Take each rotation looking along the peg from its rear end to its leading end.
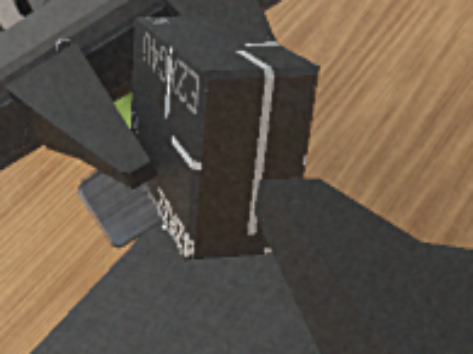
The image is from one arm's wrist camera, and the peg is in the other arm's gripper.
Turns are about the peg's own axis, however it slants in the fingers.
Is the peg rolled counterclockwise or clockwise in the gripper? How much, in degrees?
counterclockwise, 31°
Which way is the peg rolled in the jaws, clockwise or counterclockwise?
counterclockwise
